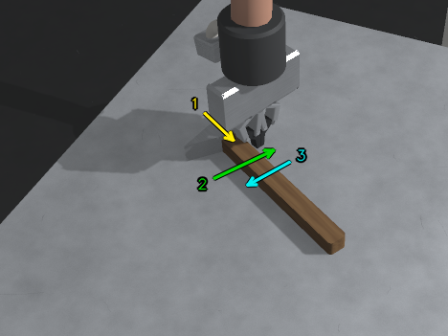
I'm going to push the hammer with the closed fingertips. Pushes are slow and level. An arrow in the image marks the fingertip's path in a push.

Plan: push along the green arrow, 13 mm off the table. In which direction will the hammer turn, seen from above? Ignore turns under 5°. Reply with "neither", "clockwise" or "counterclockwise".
counterclockwise
